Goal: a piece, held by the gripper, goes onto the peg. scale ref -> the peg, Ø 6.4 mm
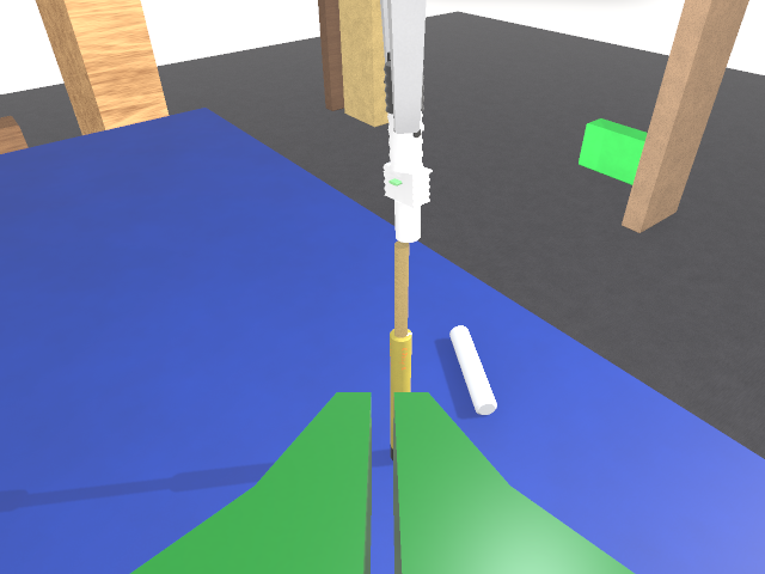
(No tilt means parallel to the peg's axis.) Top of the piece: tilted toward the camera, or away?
Away
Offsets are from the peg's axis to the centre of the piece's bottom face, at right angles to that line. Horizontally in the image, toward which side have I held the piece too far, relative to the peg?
The right.
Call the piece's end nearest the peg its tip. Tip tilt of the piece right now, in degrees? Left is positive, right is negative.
-2°
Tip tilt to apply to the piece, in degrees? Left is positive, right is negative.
+2°
